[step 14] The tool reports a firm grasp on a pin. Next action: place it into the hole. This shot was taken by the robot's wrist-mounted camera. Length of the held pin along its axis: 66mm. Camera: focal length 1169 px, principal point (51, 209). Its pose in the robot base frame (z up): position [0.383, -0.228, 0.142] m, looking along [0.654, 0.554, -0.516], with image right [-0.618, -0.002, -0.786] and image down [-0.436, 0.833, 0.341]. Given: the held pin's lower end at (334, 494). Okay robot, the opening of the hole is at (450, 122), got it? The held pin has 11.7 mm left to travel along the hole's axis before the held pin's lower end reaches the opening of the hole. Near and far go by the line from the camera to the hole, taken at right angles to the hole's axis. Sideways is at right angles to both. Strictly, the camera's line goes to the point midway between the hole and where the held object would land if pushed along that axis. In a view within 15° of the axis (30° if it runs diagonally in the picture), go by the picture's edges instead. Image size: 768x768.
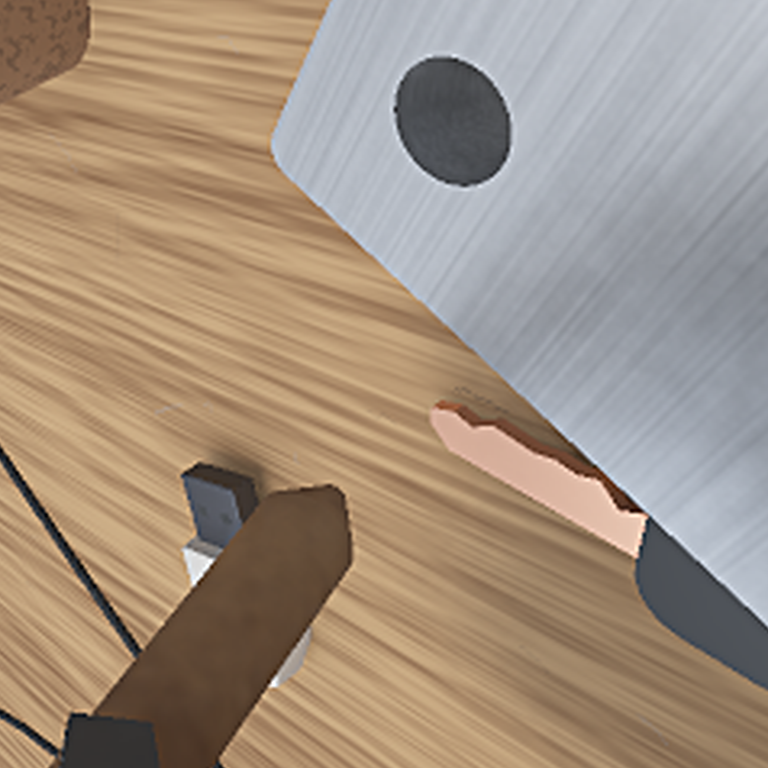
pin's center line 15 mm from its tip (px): (248, 610)
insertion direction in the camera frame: [0.79, -0.34, 0.52]
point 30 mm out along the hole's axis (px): (177, 257)
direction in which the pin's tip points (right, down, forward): [0.61, -0.46, 0.64]
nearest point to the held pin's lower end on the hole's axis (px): (355, 169)
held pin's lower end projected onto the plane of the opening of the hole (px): (417, 436)

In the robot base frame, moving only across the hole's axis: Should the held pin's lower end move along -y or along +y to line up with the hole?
-y

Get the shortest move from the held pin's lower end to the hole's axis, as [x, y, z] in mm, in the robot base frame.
[3.6, -31.9, 0.0]

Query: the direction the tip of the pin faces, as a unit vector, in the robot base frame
[0.24, -0.03, -0.97]

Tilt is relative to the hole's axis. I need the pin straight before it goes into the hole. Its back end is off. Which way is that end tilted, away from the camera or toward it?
Toward the camera.

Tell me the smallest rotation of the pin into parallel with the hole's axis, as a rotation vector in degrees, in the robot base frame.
[2, 14, 0]

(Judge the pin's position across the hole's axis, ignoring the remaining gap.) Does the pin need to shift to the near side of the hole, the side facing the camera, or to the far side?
near

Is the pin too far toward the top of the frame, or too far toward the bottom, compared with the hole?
Too far toward the bottom

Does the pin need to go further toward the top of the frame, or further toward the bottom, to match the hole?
Further toward the top

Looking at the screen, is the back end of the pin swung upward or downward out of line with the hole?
downward

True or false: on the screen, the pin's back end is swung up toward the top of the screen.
False
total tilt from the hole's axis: 14°
